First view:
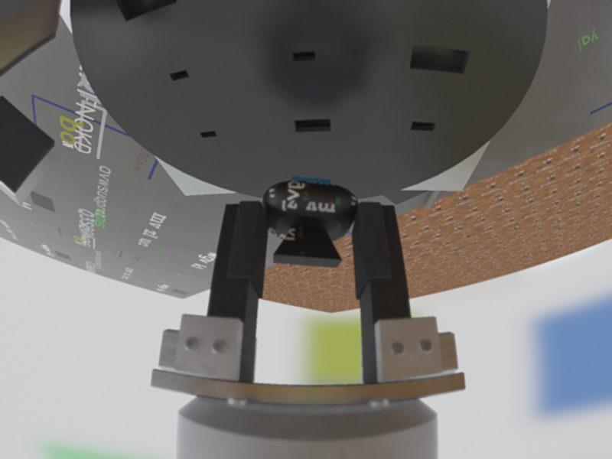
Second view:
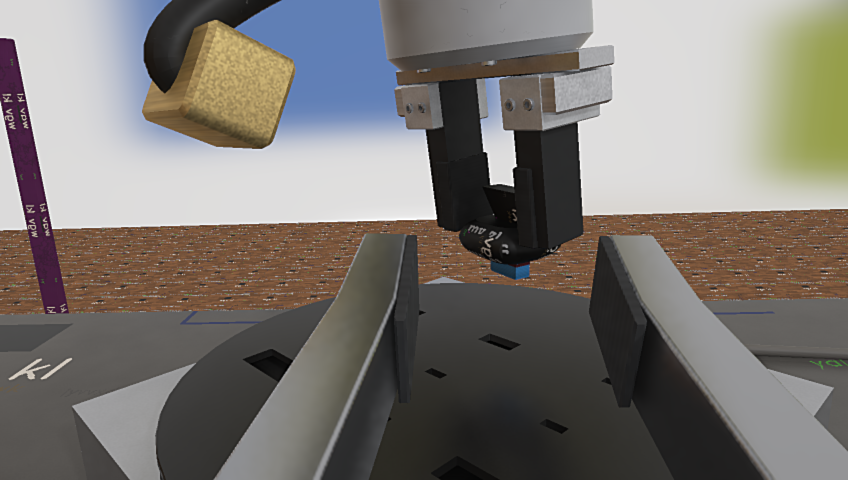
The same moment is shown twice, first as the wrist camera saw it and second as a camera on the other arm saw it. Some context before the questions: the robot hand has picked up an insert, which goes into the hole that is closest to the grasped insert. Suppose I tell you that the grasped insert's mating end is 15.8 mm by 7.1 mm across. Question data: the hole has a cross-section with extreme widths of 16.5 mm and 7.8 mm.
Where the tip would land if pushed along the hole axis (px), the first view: [312, 135]
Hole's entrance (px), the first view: [312, 125]
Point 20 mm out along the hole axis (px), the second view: [499, 295]
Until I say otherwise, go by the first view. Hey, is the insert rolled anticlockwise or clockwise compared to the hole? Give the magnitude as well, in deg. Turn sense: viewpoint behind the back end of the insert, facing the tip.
Clockwise, 11.7°
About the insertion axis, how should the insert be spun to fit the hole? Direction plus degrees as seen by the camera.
CCW 11.7°
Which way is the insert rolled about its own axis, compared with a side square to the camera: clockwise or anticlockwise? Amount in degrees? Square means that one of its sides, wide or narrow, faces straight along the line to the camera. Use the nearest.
Clockwise, 5.0°
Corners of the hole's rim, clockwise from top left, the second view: [477, 339], [489, 333], [521, 344], [509, 350]
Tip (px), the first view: [310, 182]
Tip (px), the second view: [509, 273]
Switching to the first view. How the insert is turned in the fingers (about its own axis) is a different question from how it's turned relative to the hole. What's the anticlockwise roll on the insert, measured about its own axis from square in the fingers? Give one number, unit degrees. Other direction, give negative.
-6.3
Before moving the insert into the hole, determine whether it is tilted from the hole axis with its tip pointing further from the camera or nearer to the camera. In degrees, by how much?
Nearer, 0.5°
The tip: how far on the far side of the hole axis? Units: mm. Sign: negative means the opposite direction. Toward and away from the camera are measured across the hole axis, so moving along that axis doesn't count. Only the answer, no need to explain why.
+6
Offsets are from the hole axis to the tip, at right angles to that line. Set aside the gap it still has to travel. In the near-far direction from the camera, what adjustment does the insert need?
Move it nearer the camera.
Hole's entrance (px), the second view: [499, 341]
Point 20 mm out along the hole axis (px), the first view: [311, 158]
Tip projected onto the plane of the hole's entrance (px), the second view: [509, 337]
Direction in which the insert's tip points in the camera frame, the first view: [0.05, -0.90, 0.43]
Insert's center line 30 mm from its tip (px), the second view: [510, 200]
